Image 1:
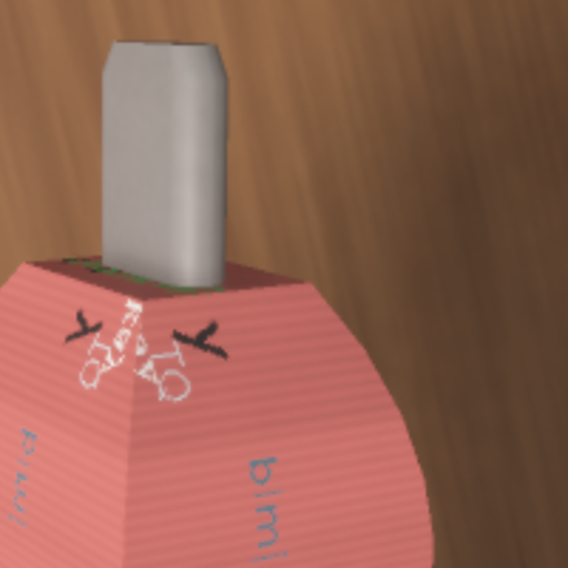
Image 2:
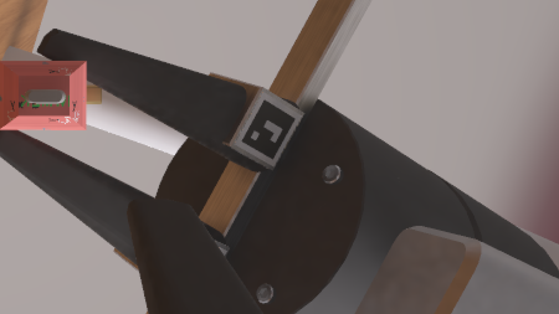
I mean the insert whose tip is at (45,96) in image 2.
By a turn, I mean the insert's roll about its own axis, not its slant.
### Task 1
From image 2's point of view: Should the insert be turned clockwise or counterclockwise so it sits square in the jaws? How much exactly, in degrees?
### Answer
28° clockwise

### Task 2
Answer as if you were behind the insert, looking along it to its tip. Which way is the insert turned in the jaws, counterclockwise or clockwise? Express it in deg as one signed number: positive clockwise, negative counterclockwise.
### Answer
28

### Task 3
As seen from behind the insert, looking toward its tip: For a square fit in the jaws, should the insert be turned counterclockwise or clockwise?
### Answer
counterclockwise

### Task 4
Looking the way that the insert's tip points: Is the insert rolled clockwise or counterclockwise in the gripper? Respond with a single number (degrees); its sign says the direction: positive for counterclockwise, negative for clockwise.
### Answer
-28
